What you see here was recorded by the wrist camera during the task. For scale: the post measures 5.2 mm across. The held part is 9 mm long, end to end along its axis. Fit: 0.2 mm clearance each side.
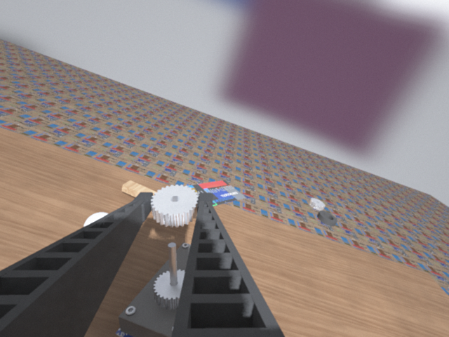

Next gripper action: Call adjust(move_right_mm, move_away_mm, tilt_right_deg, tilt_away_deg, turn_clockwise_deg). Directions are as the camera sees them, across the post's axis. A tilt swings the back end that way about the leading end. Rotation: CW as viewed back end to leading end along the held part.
adjust(-3.6, 4.8, 2, 15, 0)
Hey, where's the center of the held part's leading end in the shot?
(176, 210)
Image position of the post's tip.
(171, 244)
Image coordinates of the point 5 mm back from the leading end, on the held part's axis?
(175, 204)
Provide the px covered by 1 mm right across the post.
1.5
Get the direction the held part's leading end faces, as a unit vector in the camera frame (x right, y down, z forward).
[-0.05, 0.82, 0.56]
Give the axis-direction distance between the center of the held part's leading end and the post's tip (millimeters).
28.0
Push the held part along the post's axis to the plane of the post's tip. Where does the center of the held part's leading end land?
(177, 248)
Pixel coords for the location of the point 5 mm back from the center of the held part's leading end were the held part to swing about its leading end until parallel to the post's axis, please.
(175, 203)
